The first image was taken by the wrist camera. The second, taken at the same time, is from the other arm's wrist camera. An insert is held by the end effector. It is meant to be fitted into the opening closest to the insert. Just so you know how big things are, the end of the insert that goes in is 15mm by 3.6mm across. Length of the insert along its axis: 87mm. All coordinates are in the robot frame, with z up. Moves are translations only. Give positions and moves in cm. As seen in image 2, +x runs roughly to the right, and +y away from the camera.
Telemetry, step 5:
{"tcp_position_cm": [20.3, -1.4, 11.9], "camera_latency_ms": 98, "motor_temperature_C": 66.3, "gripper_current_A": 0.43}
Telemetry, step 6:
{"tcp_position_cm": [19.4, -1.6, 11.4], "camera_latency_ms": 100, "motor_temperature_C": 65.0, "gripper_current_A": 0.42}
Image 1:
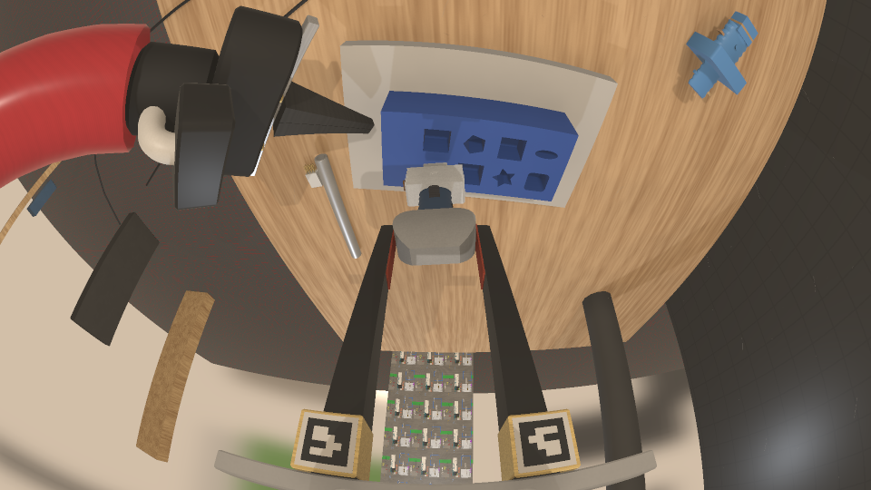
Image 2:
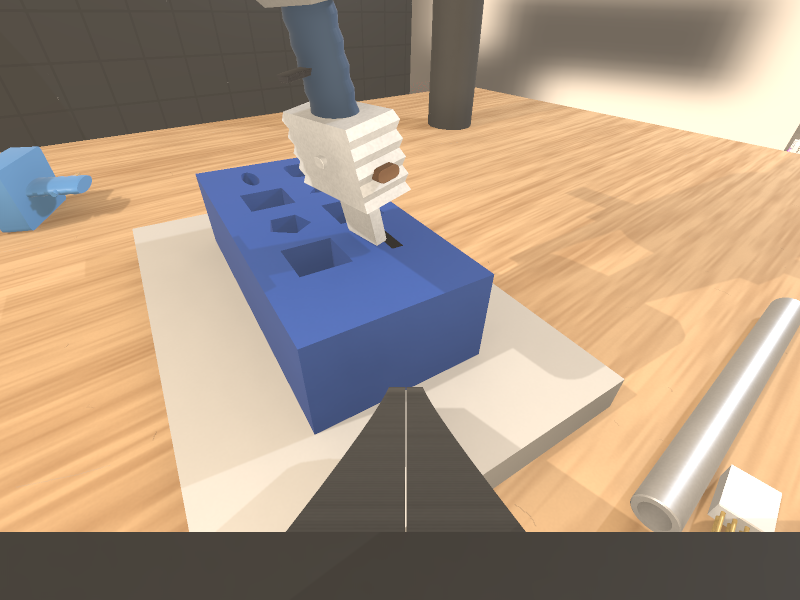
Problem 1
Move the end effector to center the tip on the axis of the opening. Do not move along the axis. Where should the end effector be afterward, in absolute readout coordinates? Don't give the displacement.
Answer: [20.0, -1.4, 11.4]
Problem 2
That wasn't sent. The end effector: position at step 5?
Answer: [20.3, -1.4, 11.9]
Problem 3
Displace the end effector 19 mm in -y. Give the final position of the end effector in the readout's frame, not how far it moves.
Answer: [19.4, -3.5, 11.4]
